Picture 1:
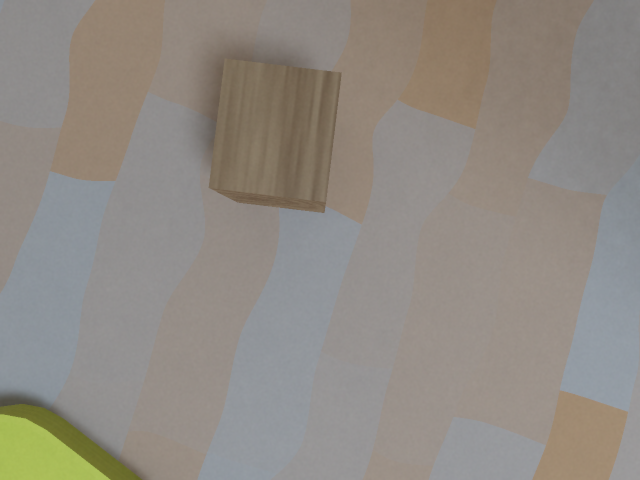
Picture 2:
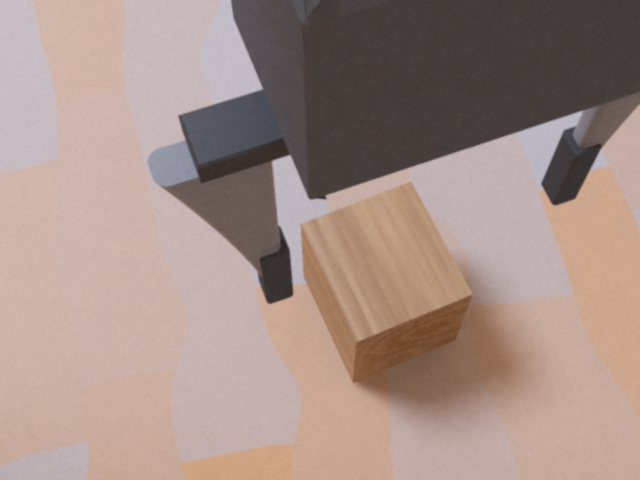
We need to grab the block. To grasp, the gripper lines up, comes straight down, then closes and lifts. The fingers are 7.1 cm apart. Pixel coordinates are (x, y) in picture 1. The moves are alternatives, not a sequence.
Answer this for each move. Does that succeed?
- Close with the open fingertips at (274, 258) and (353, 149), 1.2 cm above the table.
No
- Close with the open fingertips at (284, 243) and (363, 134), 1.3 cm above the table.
No
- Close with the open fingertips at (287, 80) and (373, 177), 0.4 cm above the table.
No
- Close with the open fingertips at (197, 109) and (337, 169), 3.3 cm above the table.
Yes
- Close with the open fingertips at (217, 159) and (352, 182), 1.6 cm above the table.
Yes
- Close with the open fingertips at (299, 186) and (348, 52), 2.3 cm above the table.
No
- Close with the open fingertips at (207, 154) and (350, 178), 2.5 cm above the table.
Yes
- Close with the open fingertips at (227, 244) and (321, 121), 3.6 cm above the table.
No
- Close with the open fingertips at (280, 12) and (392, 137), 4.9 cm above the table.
No
